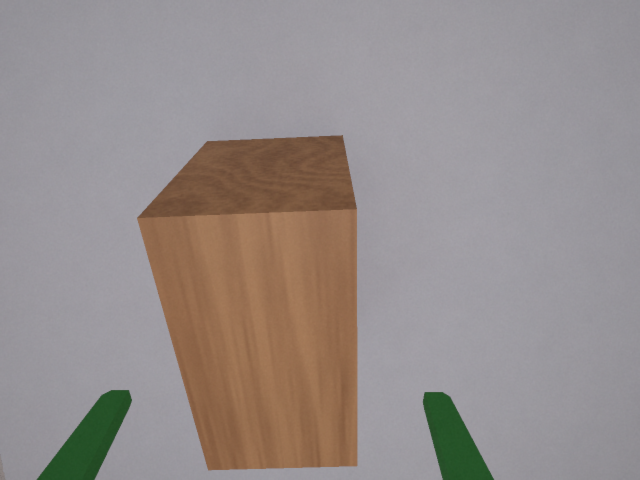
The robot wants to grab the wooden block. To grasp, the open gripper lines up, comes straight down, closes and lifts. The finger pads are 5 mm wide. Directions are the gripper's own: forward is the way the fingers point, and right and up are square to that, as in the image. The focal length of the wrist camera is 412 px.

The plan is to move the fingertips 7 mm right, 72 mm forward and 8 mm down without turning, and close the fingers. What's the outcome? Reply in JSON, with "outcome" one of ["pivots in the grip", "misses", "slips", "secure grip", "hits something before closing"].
{"outcome": "hits something before closing"}
